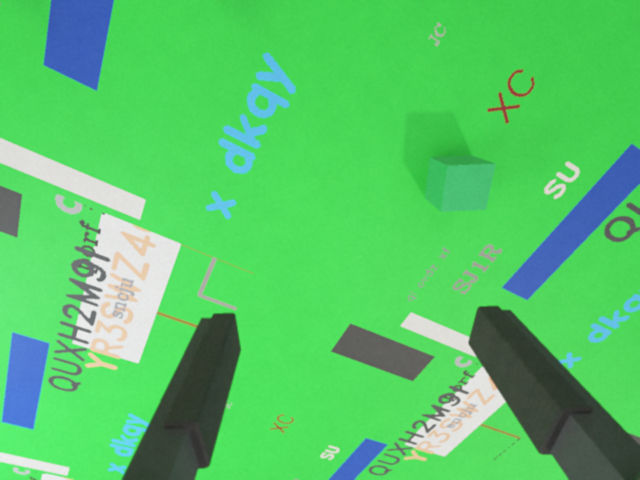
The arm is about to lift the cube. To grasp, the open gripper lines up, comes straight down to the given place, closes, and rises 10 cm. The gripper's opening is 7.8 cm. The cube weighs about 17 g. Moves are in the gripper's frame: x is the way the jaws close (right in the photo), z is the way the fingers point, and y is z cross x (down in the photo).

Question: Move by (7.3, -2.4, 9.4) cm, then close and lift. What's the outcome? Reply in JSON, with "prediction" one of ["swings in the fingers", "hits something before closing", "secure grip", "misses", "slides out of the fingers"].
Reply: {"prediction": "secure grip"}
